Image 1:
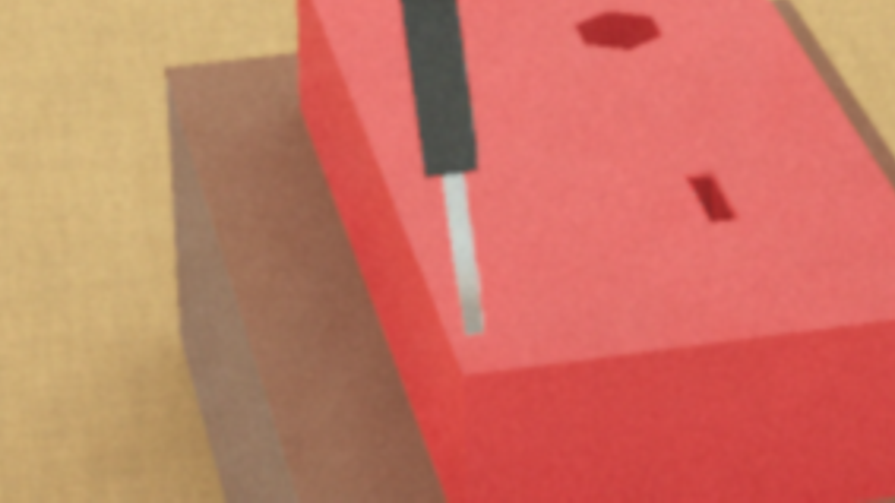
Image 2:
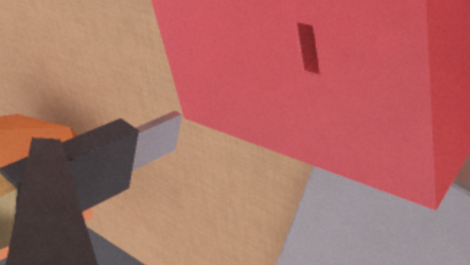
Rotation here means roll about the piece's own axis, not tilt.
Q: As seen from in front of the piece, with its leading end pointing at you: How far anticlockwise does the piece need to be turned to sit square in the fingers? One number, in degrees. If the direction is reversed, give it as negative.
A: 0

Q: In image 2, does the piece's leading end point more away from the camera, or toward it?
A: Away
